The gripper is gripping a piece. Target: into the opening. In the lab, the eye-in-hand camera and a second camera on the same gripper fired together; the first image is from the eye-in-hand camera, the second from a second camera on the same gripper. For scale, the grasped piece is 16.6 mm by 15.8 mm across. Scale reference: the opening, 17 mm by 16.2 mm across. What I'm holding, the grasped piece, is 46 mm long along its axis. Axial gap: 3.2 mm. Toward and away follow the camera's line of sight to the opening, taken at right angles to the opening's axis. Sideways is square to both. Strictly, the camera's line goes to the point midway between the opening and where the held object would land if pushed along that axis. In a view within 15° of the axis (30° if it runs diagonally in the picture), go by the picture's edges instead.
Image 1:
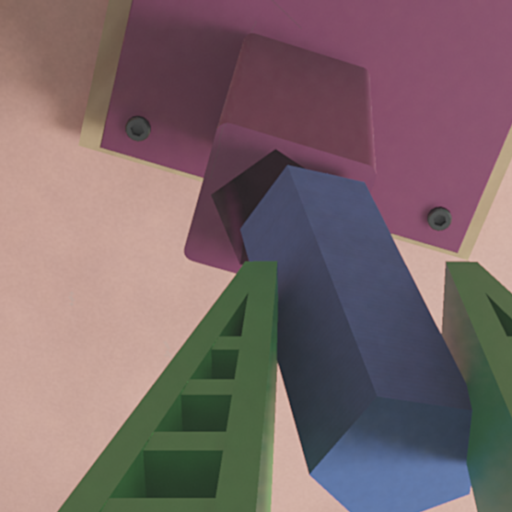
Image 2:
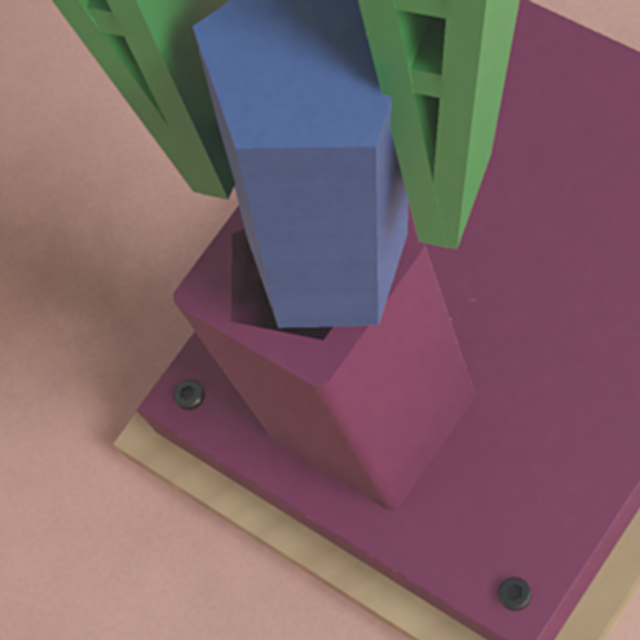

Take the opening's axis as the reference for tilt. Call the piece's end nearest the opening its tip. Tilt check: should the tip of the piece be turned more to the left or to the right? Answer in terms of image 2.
right
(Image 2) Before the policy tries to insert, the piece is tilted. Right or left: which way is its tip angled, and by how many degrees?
Left, 6.0 degrees
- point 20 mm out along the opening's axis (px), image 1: (268, 287)
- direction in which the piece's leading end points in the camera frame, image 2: [-0.03, 0.20, 0.98]
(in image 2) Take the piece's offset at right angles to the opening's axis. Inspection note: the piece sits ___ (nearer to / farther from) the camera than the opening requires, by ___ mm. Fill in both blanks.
Nearer to, 2.5 mm
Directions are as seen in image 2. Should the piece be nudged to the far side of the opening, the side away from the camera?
Yes
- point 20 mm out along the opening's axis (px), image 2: (247, 173)
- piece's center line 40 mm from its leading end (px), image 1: (386, 424)
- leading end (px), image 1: (308, 223)
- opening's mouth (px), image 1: (277, 214)
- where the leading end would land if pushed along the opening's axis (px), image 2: (334, 275)
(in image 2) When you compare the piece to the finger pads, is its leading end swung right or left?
left
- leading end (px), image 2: (327, 261)
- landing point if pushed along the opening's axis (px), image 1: (309, 212)
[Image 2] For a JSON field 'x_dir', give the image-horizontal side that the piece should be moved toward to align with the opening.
left
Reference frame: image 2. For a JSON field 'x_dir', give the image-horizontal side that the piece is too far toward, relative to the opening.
right
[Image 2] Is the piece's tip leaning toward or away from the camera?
It's leaning away from the camera.
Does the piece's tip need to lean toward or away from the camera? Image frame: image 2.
It needs to lean toward the camera.
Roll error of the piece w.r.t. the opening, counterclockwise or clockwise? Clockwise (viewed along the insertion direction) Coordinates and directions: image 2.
counterclockwise
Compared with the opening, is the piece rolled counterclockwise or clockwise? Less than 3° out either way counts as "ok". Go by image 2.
counterclockwise
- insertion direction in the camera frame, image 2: [0.16, 0.33, 0.93]
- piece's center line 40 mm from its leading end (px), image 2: (308, 91)
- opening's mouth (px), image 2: (297, 270)
